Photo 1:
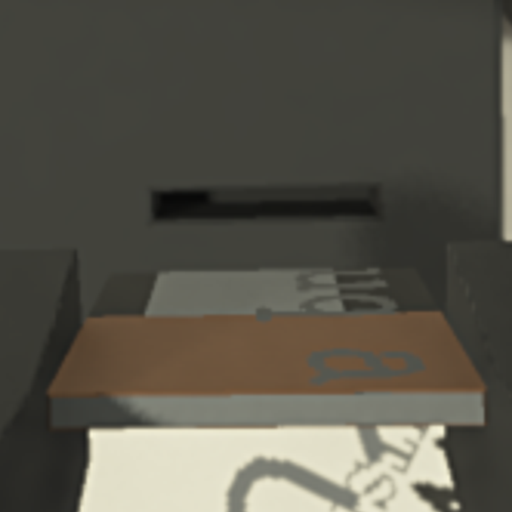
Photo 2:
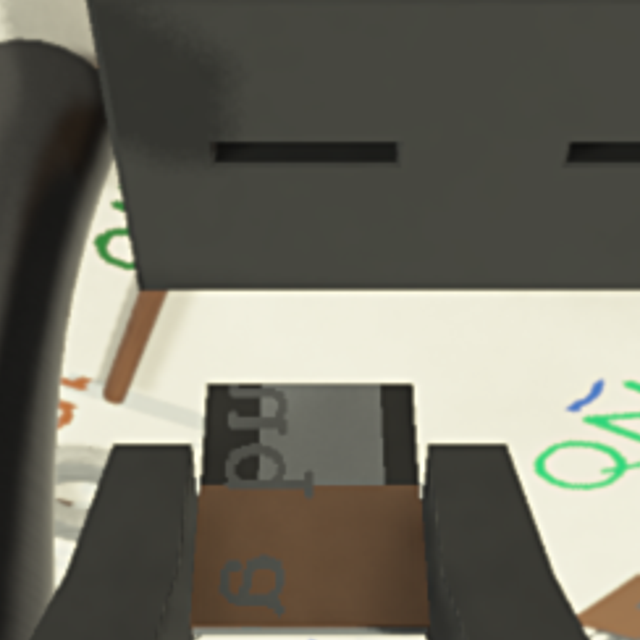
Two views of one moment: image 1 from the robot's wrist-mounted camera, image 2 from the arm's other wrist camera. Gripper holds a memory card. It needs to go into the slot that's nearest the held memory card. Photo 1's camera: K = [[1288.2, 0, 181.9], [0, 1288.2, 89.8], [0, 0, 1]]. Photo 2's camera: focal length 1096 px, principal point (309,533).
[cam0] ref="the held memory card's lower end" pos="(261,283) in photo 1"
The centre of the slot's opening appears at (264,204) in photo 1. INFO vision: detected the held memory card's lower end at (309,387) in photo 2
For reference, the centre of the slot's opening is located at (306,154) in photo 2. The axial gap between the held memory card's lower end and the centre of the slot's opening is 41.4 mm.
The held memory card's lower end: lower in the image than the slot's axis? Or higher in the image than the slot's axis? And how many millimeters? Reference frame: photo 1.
0.2 mm higher
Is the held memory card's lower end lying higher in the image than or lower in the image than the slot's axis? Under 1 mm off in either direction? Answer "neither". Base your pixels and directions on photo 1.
neither
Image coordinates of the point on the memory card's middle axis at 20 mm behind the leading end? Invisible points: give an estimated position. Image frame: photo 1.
(263,351)
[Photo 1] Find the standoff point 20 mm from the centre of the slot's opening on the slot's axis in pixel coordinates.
(265,236)
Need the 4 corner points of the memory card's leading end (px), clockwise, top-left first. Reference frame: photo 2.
(206,381), (413,381), (412,393), (207,393)
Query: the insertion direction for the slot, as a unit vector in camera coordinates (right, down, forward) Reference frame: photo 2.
[0.00, -0.84, 0.54]
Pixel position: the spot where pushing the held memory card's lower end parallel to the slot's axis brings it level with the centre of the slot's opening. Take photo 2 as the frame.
(309,155)
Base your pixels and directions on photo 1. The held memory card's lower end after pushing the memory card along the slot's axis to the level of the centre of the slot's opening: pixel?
(259,202)
